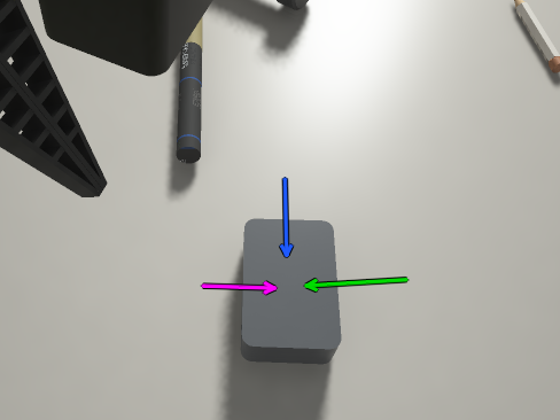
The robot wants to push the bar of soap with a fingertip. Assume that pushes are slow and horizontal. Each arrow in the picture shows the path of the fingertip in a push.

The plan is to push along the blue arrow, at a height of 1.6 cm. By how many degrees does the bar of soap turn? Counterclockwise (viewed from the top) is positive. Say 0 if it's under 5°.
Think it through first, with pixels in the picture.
The push goes from (285, 179) to (286, 255).
In the picture, it goes mostly down.
The center of mass is at (287, 289). Projected to the push's height, it's at (288, 285).
The push's line passes through the center of mass.
Pushing down, through the center of mass, slides it with almost no turn.
Answer: 0
